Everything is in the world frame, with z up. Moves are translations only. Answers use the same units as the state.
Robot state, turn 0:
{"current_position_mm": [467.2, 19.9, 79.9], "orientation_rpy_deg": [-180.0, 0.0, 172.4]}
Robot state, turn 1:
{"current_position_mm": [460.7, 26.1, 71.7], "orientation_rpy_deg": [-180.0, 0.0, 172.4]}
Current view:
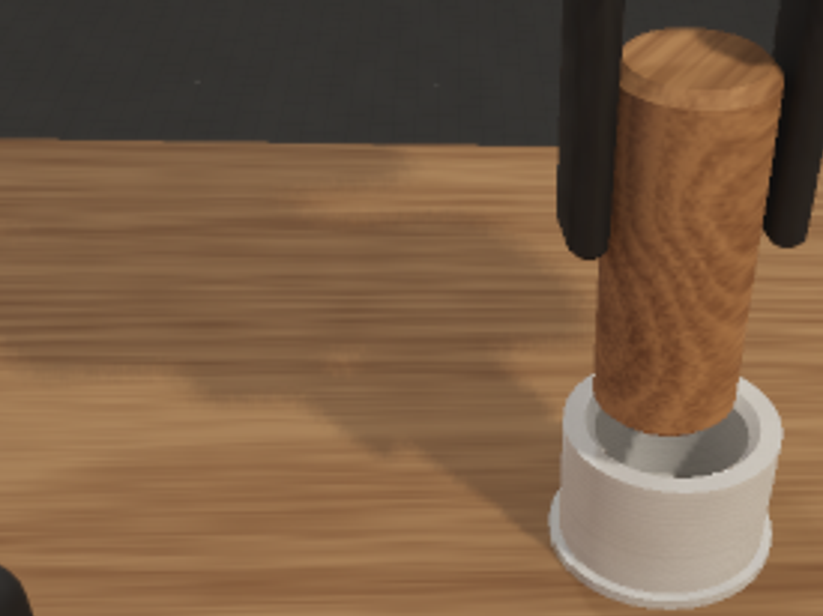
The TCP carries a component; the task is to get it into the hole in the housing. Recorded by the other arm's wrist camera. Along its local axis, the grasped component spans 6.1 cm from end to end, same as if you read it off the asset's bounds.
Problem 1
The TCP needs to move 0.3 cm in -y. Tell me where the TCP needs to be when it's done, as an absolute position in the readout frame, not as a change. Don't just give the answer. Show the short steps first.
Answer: Now at [460.7, 26.1, 71.7]
Move by [0.0, -3.0, 0.0]
x: 460.7 + 0.0 = 460.7
y: 26.1 - 3.0 = 23.1
z: 71.7 + 0.0 = 71.7
Final answer: [460.7, 23.1, 71.7]

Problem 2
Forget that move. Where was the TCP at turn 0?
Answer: [467.2, 19.9, 79.9]

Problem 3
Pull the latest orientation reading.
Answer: [-180.0, 0.0, 172.4]

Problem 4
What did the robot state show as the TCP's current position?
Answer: [460.7, 26.1, 71.7]
